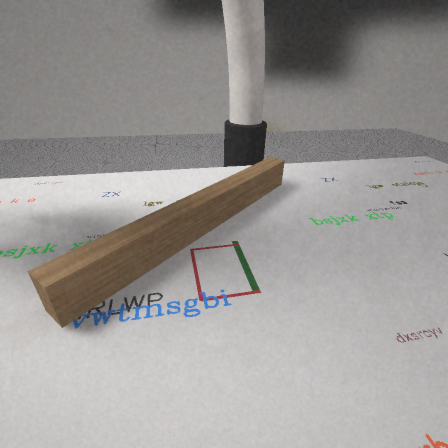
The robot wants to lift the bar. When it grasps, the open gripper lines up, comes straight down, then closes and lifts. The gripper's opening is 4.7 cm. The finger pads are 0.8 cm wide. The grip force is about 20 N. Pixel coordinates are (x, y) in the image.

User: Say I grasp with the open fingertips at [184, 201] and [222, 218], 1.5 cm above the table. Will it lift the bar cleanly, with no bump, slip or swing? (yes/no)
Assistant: yes
